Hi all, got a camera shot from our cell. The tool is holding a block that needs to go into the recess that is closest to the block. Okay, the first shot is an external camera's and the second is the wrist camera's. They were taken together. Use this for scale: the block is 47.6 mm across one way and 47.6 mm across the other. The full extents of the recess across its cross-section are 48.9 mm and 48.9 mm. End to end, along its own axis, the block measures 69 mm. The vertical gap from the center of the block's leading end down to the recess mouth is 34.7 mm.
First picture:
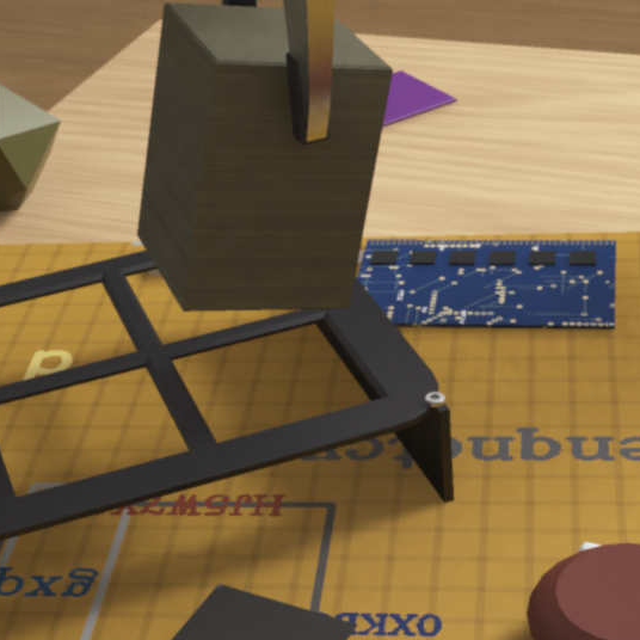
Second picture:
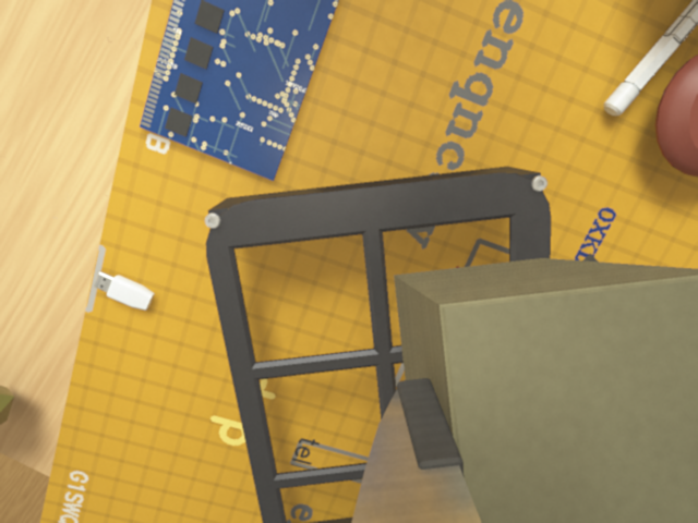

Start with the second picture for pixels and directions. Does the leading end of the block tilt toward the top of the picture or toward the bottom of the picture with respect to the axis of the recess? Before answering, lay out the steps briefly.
Leading end at [475, 340]
50 mm back along its center line: [547, 393]
If it were straight, that would be at [551, 449]
The difference has a component of 51.9 px toward the top of the picture
At about 4.14 px/mm, that's 51.9 / 4.14 = 12.5 mm
Its back end leans asin(12.5 / 50) = 14° that way, so its leading end points toward the bottom of the picture
Final answer: Down
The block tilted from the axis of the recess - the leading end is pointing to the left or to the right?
Right
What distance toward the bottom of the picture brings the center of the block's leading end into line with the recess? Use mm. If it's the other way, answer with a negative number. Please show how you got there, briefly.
Leading end at [475, 340], recess at [450, 286]
Gap along the axis ≈ 34.7 mm
Pushed straight in, it lands at [447, 299]
Its miss has a component of 13.7 px toward the bottom of the picture
Scale that way ≈ 2.38 px/mm
Offset = 13.7 / 2.38 = 5.8 mm
Final answer: -5.8
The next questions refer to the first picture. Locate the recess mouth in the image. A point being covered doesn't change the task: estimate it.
[272, 373]
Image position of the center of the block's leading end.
[240, 272]
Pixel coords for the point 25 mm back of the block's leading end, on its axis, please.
[252, 189]
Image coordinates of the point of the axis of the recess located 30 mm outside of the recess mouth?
[262, 284]
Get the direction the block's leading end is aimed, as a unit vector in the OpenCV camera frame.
[-0.14, 0.88, 0.45]
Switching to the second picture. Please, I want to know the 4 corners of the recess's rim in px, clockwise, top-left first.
[383, 232], [511, 218], [511, 335], [393, 348]
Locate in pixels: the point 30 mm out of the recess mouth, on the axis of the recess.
[474, 317]
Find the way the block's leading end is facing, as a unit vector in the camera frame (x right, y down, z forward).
[-0.01, -0.04, 1.00]
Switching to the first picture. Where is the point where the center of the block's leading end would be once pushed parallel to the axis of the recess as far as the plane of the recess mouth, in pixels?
[252, 376]
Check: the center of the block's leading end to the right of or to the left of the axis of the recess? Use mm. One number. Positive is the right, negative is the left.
-5.8
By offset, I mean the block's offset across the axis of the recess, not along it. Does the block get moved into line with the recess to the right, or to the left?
right
